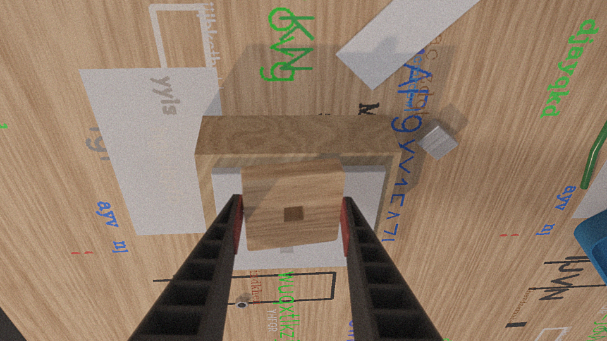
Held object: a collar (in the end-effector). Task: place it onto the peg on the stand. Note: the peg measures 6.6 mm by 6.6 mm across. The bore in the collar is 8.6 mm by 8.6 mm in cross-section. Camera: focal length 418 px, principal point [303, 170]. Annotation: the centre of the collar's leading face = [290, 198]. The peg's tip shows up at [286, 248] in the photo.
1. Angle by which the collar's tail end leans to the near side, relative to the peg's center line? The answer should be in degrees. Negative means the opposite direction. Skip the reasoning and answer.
0
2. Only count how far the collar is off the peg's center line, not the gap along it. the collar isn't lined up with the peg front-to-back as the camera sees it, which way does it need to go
back, away from the camera
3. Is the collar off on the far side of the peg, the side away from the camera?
No
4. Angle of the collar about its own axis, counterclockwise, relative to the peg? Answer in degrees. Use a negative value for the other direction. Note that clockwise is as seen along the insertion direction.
0
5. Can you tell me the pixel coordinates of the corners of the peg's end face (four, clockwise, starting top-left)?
[280, 244], [293, 244], [293, 253], [280, 253]
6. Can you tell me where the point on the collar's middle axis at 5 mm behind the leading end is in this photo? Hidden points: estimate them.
[292, 206]
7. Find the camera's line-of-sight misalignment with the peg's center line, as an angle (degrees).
50
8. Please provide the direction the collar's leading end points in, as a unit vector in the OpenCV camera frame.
[-0.19, -0.63, 0.76]
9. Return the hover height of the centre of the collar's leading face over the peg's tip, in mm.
4.7
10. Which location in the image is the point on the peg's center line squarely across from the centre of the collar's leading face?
[287, 256]
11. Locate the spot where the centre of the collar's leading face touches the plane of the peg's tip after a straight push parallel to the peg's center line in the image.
[289, 191]
